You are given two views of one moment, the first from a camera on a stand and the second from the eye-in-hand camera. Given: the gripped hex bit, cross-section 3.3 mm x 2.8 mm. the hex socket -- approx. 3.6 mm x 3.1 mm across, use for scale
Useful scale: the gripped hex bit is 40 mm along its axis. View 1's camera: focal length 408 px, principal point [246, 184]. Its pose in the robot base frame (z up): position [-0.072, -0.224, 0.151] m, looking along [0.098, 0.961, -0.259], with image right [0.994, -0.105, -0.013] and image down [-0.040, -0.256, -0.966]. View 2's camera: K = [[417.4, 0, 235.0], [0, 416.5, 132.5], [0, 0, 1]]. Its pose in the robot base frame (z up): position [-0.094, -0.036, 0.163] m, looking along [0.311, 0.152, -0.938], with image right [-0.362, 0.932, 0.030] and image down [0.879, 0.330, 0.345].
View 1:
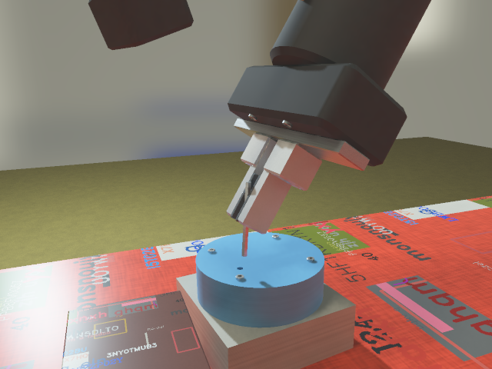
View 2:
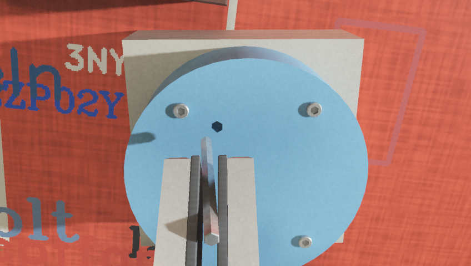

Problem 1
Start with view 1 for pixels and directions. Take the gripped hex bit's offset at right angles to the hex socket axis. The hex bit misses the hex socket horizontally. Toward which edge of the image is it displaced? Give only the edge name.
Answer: right
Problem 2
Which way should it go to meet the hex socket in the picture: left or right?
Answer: Left
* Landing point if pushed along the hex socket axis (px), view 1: [244, 270]
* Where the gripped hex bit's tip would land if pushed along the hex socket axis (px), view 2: [207, 130]
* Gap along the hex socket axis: 8.3 mm
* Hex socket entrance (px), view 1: [240, 268]
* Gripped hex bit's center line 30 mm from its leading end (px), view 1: [247, 200]
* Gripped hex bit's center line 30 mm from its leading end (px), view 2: [209, 208]
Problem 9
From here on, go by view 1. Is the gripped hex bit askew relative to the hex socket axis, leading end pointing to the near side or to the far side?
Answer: Near side
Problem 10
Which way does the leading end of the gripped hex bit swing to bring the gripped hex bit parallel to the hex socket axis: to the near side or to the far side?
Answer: Far side
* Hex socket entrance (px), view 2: [216, 126]
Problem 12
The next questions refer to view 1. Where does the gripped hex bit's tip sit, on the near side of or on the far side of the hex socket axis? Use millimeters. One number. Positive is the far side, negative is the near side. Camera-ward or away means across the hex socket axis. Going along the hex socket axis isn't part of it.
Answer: -2.0
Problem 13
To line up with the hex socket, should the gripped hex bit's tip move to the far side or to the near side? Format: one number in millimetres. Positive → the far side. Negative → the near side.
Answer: 2.0
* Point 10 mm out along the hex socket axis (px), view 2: [216, 139]
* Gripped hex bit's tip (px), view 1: [244, 255]
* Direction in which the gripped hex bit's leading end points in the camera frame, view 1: [-0.06, 0.99, 0.16]
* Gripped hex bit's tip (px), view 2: [206, 141]
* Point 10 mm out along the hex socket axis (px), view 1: [239, 251]
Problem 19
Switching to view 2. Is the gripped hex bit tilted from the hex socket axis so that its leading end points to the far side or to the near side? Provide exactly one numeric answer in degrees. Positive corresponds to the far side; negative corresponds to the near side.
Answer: -6
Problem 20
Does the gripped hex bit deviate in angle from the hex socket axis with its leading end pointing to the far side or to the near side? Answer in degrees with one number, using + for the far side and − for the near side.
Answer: -6
